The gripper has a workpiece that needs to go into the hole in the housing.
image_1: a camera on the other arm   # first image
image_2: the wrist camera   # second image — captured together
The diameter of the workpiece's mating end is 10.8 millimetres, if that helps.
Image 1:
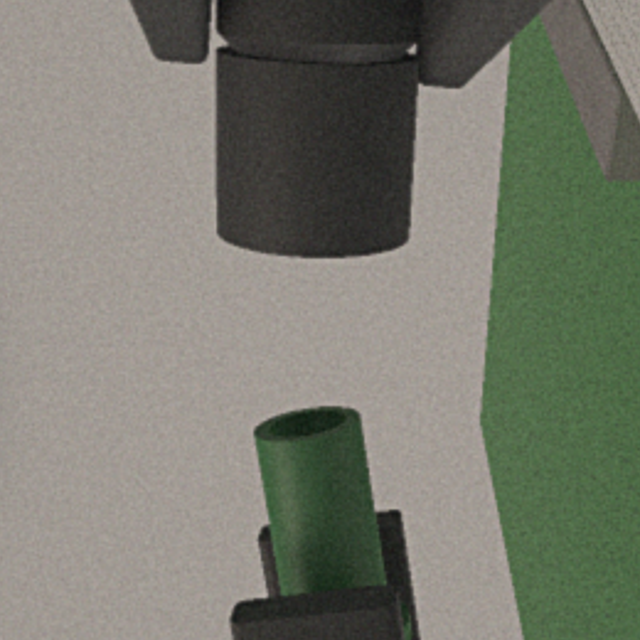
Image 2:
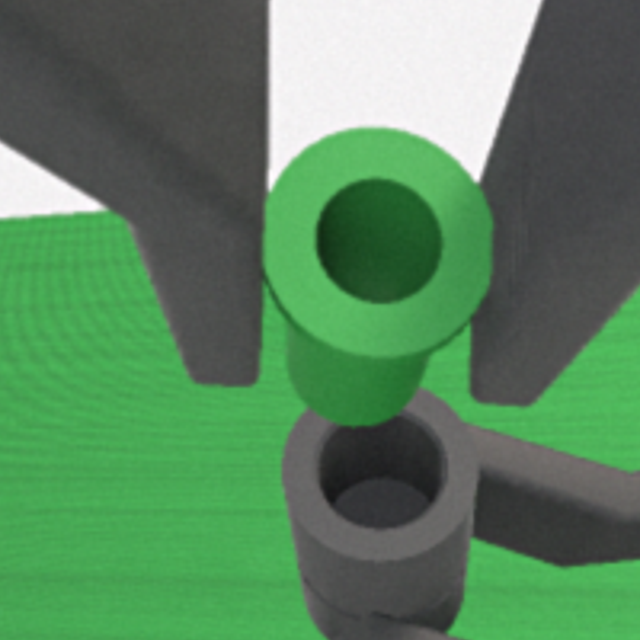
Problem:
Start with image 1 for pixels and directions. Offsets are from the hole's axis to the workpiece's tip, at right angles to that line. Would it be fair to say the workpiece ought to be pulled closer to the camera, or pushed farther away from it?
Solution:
pulled
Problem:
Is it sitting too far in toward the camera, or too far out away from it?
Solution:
Too far out away from it
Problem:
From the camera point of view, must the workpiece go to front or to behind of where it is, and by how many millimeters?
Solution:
To front, 2 mm
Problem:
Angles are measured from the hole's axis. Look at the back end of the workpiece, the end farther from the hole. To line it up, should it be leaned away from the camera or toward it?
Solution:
Away
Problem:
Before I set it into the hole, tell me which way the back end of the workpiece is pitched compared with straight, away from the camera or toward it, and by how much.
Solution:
Toward the camera by 6°
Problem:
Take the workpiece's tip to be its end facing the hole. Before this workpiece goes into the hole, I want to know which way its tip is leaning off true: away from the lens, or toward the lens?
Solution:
Away from the lens
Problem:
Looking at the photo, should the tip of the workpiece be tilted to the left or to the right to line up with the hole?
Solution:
To the right.
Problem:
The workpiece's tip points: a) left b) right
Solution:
a
